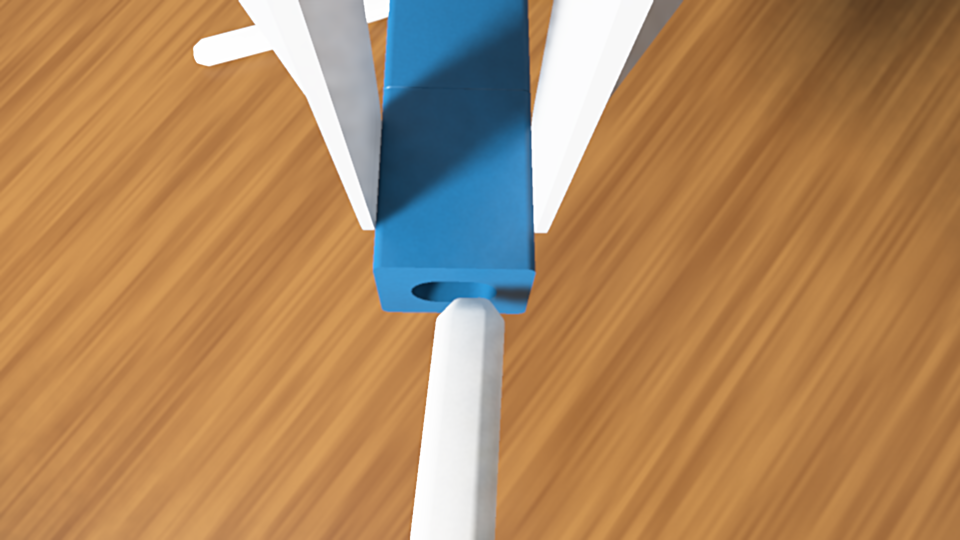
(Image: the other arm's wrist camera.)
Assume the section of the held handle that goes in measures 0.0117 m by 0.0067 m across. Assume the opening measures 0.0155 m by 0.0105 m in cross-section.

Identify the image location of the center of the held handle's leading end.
(472,305)
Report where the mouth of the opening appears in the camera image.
(454,292)
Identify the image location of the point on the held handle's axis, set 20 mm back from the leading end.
(464,403)
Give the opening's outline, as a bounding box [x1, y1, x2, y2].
[411, 281, 496, 302]
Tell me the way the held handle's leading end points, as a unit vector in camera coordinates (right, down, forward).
[0.06, -0.75, 0.66]
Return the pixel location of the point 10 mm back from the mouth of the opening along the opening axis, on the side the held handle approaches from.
(453,345)
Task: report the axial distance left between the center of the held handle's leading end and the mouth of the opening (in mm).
4
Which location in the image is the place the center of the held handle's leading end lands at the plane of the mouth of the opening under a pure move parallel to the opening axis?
(472,286)
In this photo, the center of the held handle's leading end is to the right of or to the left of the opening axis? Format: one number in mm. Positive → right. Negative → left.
3
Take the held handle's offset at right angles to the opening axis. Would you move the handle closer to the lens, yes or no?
No
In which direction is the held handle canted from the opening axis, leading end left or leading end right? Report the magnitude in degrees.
4 degrees right
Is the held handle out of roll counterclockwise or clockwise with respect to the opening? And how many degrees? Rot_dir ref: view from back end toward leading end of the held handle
8 degrees counterclockwise
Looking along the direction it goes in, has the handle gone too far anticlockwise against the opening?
Yes
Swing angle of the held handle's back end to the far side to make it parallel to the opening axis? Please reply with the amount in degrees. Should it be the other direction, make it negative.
19
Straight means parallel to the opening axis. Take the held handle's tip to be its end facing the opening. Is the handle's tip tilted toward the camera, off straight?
No.
